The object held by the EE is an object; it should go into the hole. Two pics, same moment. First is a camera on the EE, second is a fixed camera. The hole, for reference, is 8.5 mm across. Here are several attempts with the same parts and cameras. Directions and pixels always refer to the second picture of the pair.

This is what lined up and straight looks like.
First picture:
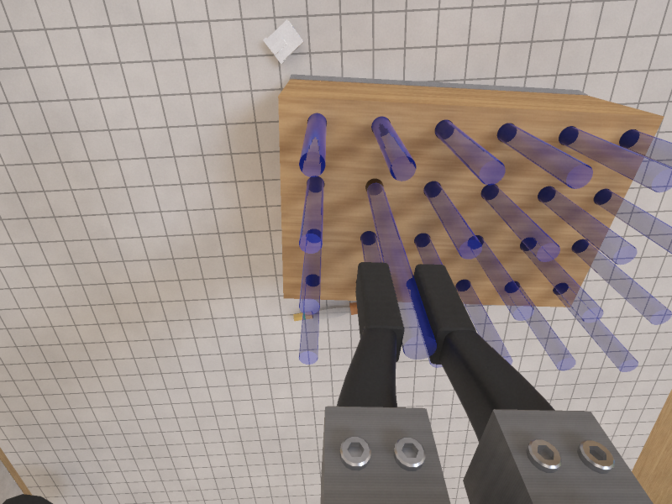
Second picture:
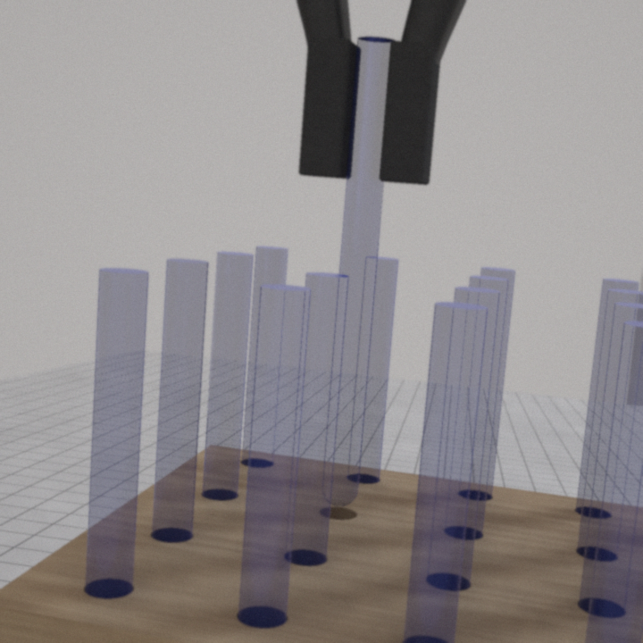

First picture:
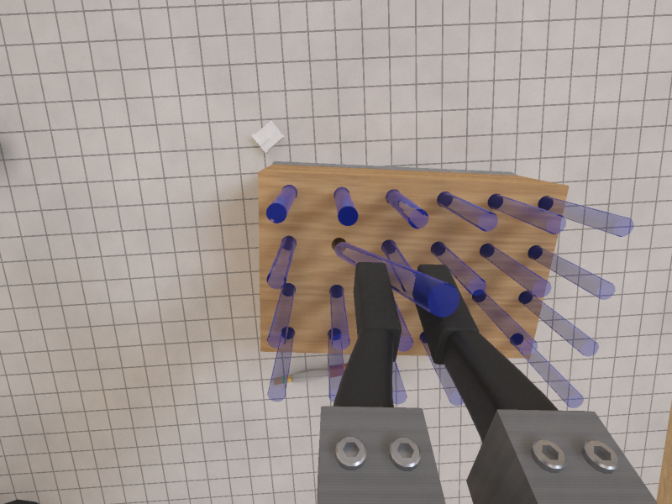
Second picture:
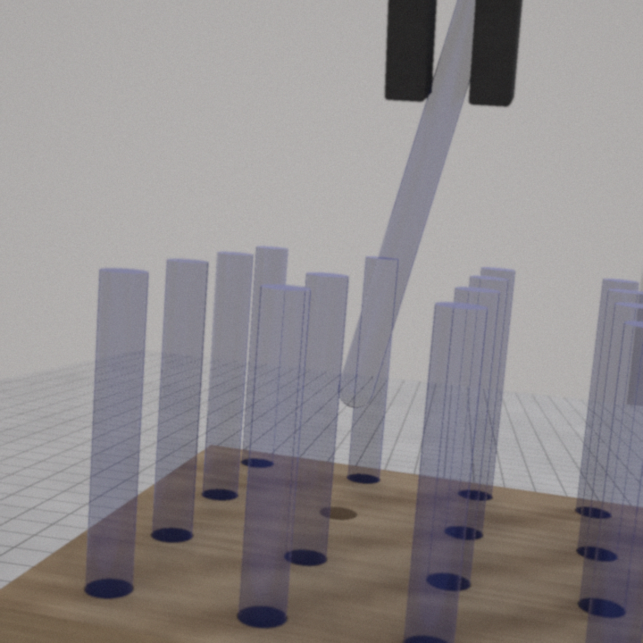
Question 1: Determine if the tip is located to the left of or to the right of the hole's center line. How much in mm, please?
right, 1 mm

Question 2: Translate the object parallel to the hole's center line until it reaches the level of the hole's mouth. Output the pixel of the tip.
[342, 506]

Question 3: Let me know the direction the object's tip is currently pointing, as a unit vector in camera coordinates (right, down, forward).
[-0.29, 0.96, 0.01]

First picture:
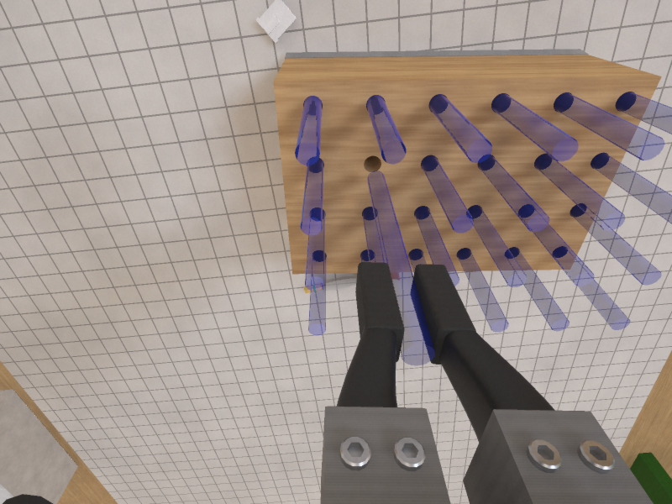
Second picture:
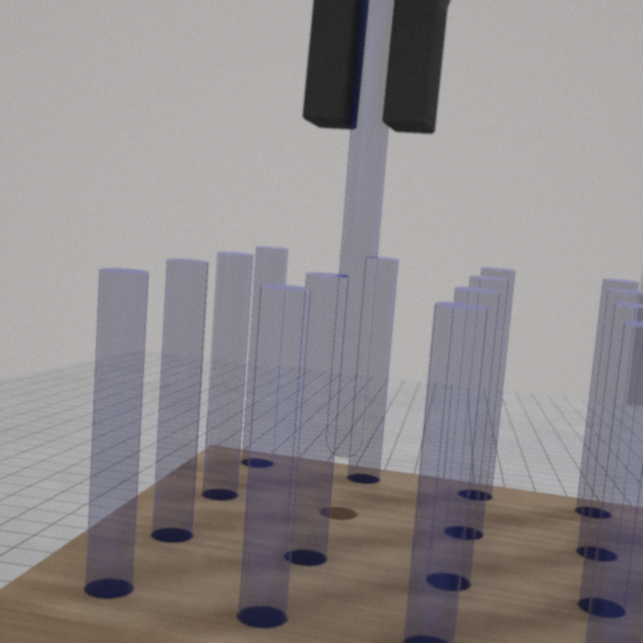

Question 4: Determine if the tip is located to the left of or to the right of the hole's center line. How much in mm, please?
0 mm

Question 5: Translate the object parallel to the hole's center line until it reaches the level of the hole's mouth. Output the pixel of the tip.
[338, 513]

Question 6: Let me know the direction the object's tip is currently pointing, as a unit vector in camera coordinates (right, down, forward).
[-0.08, 0.99, 0.14]
